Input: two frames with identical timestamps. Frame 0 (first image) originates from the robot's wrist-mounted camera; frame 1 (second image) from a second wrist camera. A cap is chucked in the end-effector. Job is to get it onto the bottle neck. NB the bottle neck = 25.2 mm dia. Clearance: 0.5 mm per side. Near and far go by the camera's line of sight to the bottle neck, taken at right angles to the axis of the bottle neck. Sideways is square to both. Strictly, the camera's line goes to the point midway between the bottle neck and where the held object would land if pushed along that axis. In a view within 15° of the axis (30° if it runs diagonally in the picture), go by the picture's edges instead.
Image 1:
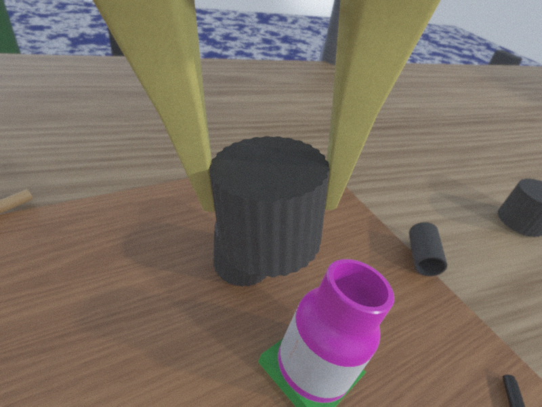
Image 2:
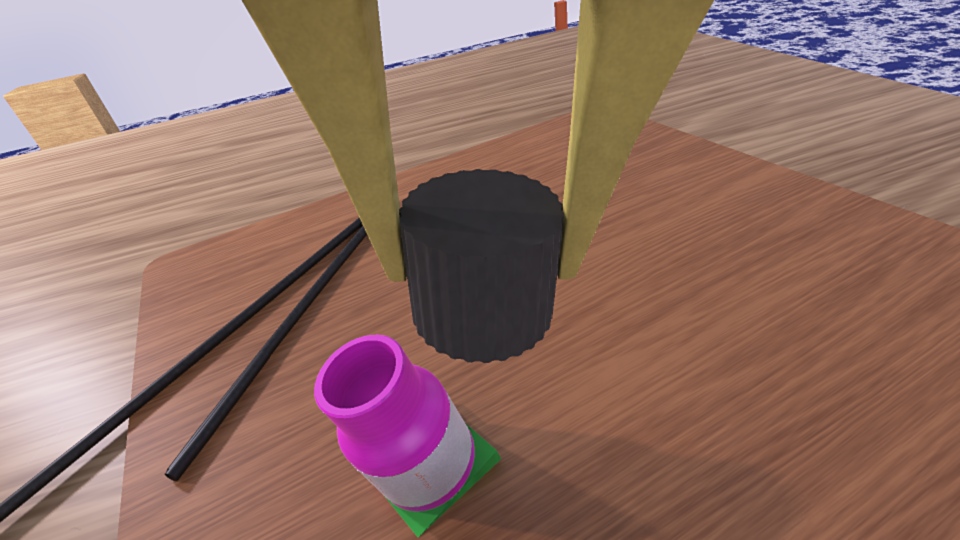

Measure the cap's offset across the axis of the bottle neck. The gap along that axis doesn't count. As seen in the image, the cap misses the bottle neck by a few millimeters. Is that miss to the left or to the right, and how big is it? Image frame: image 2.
To the right, 33.2 mm
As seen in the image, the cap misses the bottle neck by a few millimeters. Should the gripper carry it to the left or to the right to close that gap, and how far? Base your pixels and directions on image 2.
To the left, 33.2 mm
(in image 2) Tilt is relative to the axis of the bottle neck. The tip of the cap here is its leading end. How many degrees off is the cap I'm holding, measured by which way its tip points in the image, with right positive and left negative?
-16°
